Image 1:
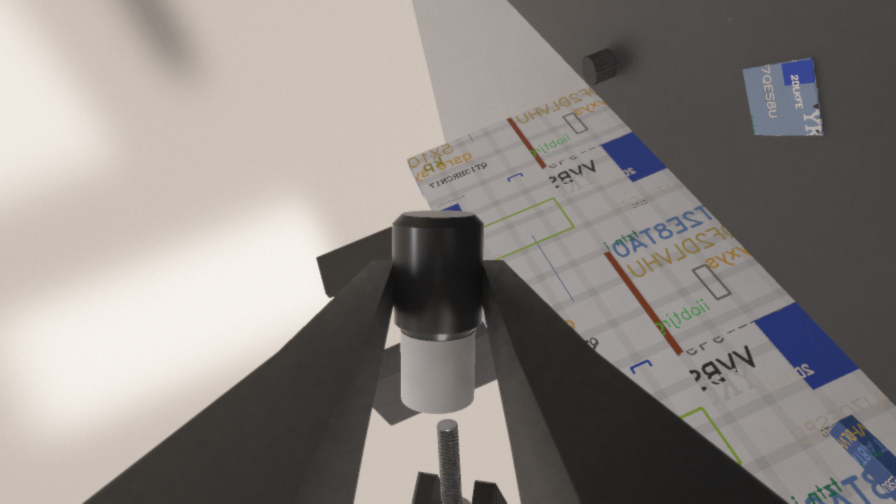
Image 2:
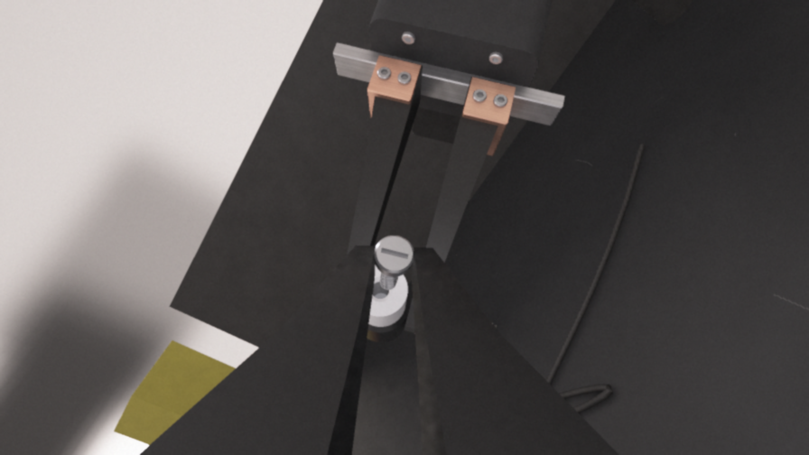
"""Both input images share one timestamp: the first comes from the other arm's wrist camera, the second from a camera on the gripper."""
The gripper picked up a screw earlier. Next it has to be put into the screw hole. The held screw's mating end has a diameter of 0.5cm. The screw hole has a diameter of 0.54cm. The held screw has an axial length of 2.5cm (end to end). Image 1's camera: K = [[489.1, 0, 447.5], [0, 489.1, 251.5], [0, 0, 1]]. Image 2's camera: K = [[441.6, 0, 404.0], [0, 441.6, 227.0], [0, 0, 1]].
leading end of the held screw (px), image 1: (447,423)
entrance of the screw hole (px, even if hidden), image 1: (437,395)
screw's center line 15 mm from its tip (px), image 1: (450,483)
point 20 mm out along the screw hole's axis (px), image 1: (437,475)
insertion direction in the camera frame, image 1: [0.01, -0.99, -0.17]
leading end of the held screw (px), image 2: (388,282)
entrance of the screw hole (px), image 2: (380,289)
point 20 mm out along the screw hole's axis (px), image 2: (379,268)
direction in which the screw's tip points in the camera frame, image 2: [-0.10, 0.38, 0.92]
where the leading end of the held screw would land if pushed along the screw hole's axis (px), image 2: (388,287)
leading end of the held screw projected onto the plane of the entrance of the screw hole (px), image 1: (447,397)
